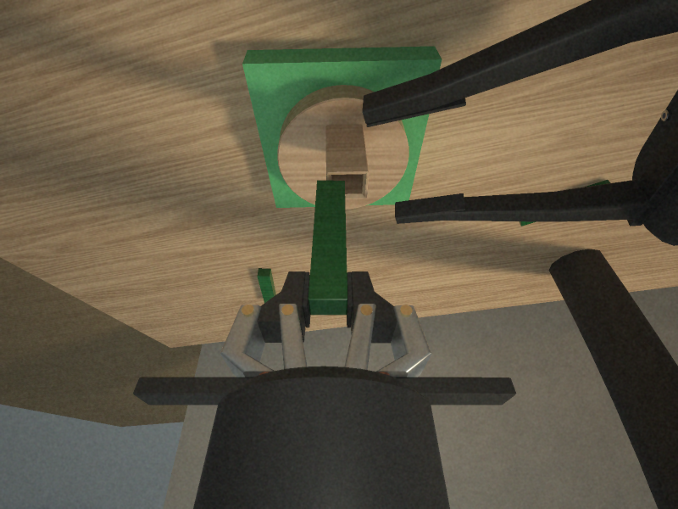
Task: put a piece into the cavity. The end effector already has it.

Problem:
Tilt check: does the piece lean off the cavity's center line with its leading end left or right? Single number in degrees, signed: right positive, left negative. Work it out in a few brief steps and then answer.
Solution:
Leading end at (331, 188)
50 mm back along its center line: (329, 250)
If it were straight, that would be at (332, 255)
The difference has a component of 2.4 px left
At about 2.0 px/mm, that's 2.4 / 2.0 = 1.2 mm
Its back end leans asin(1.2 / 50) = 1° that way, so its leading end points right
Answer: 1
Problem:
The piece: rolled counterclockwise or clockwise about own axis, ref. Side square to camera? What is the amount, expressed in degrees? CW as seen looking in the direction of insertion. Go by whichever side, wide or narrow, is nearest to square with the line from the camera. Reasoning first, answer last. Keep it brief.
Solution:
Across its leading end, its midline runs from (318, 188) to (343, 188)
Square to the camera, that would run from (318, 188) to (343, 189)
So it's rolled about 2° counterclockwise
Answer: Counterclockwise, 2 deg
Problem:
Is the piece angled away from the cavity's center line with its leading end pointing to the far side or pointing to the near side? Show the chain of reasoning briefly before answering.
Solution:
If it were straight, the piece would be seen about 41° from end-on
It's seen about 37° from end-on
Its back end leans 41 - 37 = 4° to the near side, so its leading end points to the far side
Answer: Far side
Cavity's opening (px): (347, 186)
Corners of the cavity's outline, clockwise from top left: (331, 176), (363, 176), (362, 195), (332, 196)
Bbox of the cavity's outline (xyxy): [331, 176, 363, 196]
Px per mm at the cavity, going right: 1.7
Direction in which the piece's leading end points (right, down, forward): [0.00, -0.75, 0.66]
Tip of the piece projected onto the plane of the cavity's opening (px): (331, 187)
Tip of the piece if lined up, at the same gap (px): (347, 187)
